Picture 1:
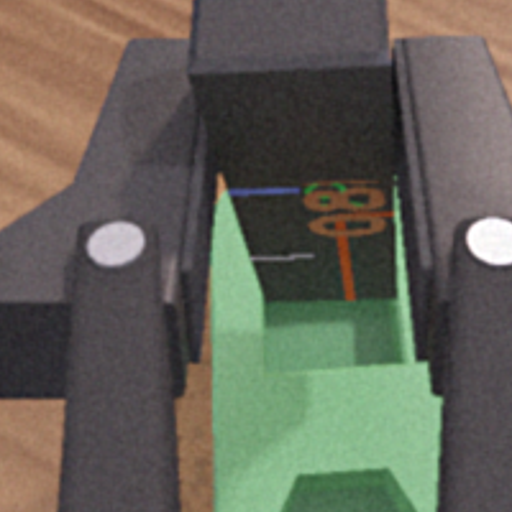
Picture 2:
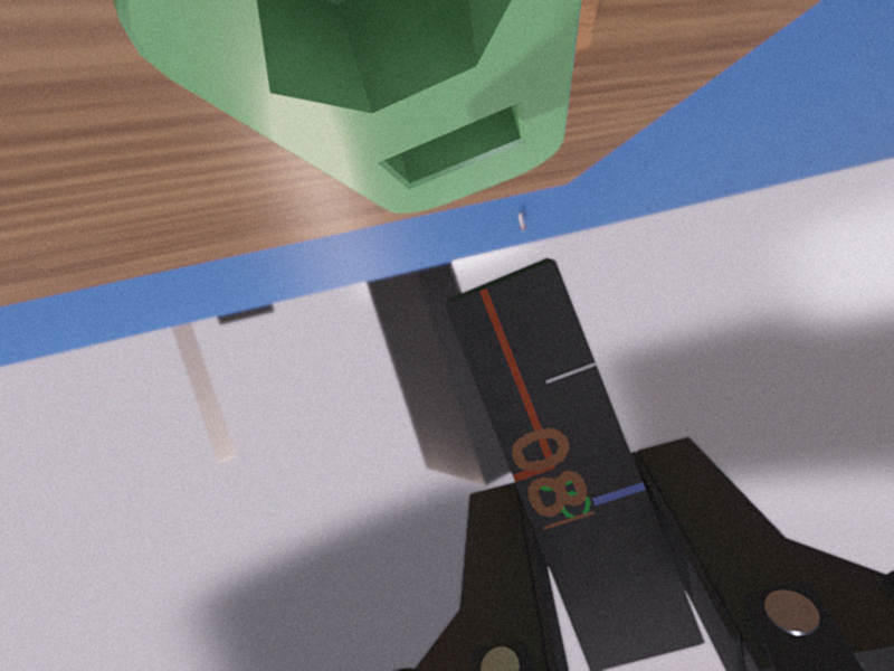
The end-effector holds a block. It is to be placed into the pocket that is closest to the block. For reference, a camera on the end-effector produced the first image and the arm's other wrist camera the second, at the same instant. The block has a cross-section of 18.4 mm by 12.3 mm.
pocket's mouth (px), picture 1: (330,317)
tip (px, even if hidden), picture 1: (330,259)
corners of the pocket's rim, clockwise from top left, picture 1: (260,274), (391,265), (403,362), (264,372)
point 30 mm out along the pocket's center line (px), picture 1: (331,245)
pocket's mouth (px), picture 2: (457,151)
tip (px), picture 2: (498,280)
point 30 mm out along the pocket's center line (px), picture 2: (512,325)
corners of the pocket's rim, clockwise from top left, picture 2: (383,162), (517,105), (522,142), (411,187)
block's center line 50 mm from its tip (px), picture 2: (606,554)
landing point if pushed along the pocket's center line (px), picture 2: (458,153)
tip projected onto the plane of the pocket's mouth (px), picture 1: (329,310)
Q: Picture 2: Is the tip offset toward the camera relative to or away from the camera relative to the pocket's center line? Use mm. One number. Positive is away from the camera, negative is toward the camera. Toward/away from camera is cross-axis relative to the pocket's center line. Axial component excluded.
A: 1.0
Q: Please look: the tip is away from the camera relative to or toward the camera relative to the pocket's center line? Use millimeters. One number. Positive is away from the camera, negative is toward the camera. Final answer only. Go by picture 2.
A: 1.0
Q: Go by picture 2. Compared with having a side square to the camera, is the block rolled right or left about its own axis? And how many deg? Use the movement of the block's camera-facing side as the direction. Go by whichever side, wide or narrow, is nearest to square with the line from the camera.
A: left, 0.3 deg
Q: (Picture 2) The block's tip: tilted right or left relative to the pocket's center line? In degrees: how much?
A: left, 4.0 deg
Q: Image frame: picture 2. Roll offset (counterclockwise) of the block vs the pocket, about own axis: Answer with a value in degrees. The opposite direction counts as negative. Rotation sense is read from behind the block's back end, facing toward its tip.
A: -3.7
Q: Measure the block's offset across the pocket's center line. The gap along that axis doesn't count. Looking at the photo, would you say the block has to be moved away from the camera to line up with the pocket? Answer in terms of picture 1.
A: No
